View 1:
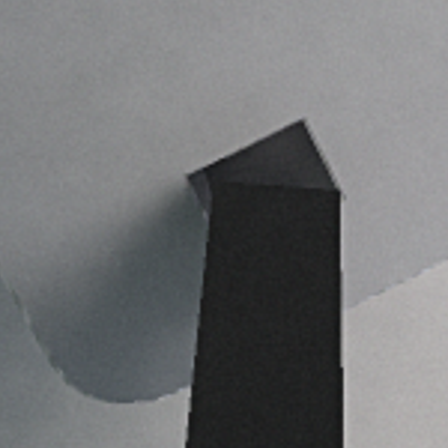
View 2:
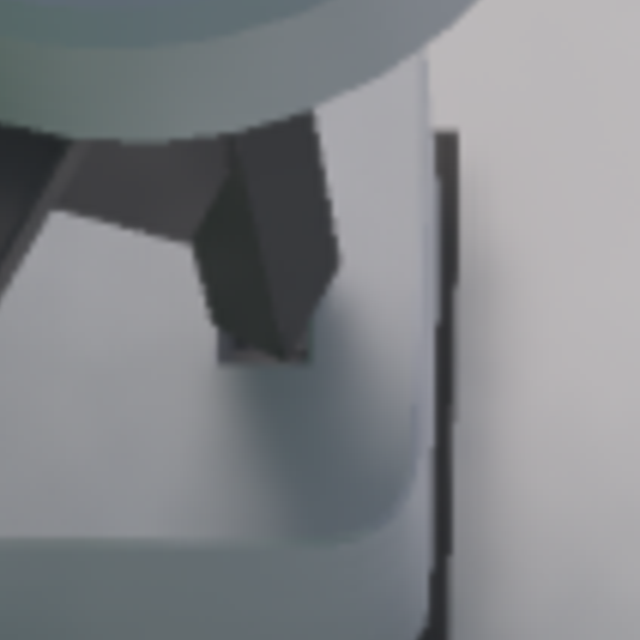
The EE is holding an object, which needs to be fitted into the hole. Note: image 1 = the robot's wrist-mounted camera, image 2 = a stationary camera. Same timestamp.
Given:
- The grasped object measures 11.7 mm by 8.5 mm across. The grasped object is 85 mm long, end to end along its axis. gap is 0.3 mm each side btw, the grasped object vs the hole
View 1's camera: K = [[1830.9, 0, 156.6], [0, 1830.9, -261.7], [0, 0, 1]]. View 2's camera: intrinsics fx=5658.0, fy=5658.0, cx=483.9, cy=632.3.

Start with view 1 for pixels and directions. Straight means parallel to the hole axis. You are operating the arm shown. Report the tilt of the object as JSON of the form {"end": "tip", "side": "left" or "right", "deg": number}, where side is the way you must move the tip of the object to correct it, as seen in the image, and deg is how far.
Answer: {"end": "tip", "side": "left", "deg": 12}

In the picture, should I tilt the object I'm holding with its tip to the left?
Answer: Yes

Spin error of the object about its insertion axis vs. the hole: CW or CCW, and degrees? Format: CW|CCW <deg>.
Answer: CW 28

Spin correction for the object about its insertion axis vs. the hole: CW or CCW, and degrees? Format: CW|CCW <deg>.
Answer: CCW 28

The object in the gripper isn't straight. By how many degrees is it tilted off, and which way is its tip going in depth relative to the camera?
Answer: 2°, tip toward the camera

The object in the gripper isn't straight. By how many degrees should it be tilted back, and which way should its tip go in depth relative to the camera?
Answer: 2°, tip away from the camera

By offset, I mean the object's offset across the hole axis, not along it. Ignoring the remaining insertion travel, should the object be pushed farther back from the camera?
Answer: No.

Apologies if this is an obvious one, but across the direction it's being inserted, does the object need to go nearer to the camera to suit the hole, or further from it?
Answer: nearer

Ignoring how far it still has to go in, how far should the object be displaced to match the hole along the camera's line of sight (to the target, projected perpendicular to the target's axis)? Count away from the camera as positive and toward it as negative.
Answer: -1.7 mm
